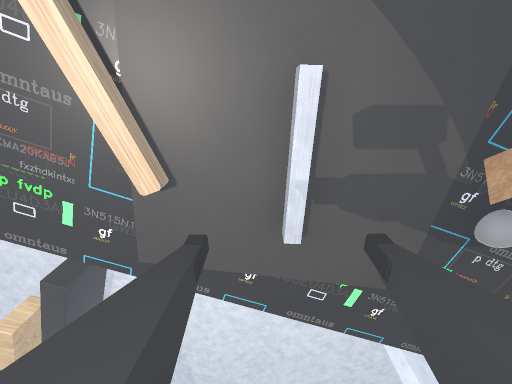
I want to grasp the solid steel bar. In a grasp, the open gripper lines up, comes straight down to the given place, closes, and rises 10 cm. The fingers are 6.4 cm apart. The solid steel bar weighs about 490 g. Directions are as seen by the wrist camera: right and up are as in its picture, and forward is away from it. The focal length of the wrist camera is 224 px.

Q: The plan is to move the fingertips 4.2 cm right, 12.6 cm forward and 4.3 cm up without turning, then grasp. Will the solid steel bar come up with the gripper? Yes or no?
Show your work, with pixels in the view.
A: Open fingertips: (278, 169) and (344, 168)
Their height above the table: 1.0 cm
Way in: clear.
The fingers overlap it by 1.1 cm from their tips.
Width at the pads: 1.7 cm
Once gripped, the pads press on it head-on.
Weight: about 490 g
Center of mass: (298, 165), 0.4 cm horizontally from the middle of where it's gripped
The pads can hold that.
Answer: Yes

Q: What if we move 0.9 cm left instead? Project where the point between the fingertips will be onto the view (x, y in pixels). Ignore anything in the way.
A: (265, 242)

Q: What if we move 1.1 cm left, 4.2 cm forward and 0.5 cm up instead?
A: (258, 218)

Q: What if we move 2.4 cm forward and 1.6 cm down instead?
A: (279, 262)

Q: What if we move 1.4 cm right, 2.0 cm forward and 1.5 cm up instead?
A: (308, 203)

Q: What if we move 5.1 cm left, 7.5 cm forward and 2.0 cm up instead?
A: (204, 193)

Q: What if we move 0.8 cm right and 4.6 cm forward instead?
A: (288, 225)

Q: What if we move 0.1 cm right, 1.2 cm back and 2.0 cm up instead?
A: (293, 193)

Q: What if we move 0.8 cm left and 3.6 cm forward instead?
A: (263, 228)
